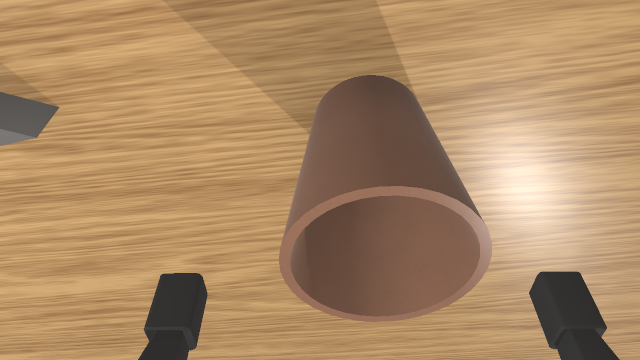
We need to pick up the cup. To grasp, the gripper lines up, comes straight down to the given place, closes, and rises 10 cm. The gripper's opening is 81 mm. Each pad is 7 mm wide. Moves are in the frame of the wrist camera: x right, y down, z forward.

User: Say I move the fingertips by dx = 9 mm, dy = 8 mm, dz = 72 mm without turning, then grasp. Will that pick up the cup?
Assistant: No.

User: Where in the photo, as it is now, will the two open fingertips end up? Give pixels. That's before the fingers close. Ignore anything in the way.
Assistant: [272, 264] and [476, 263]
